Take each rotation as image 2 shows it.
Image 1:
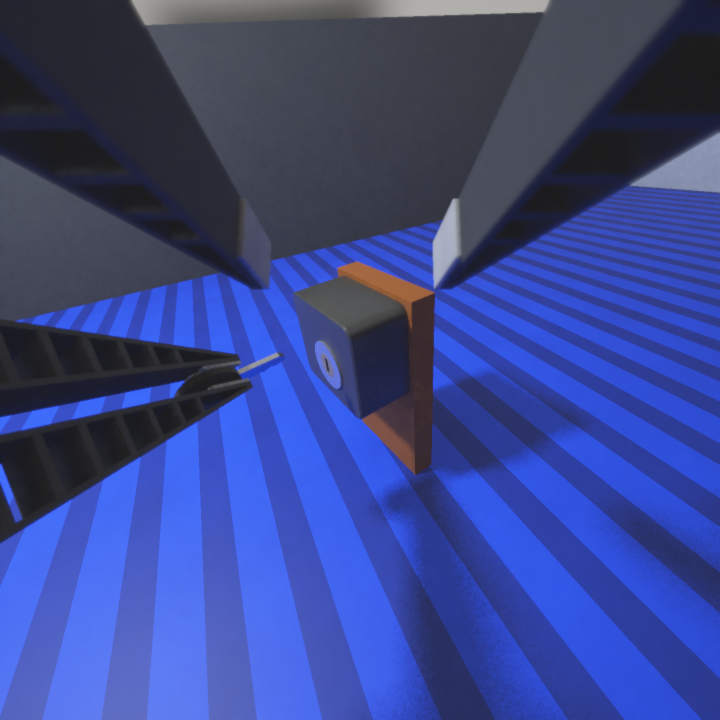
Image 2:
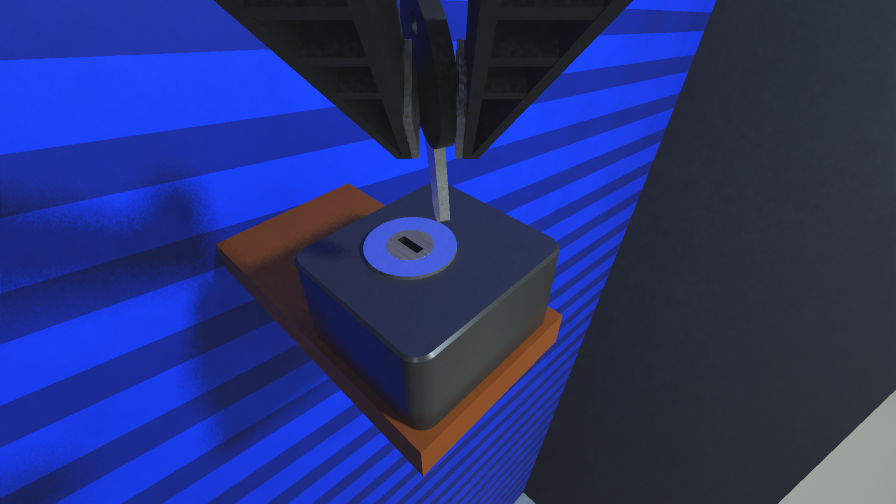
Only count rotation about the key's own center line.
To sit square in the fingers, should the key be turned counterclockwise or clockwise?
Clockwise
